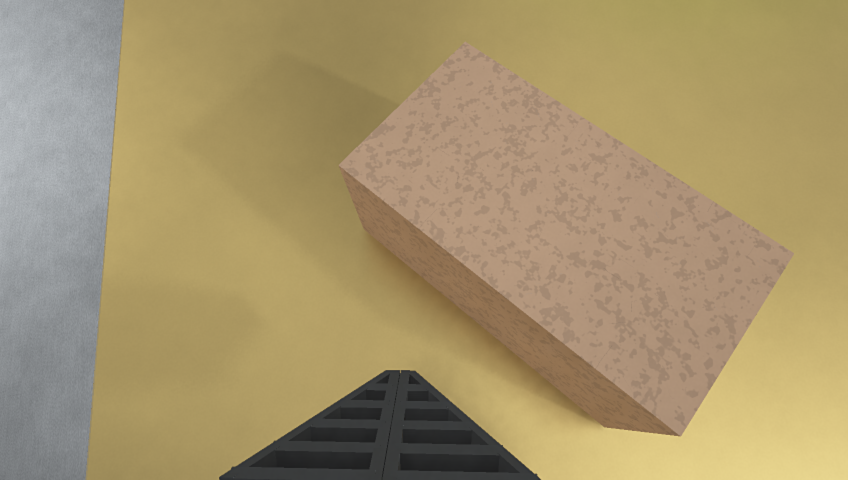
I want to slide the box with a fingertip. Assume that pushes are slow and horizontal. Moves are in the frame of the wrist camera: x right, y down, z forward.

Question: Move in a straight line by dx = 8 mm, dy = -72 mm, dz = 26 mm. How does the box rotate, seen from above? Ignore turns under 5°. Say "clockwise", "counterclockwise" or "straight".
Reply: clockwise
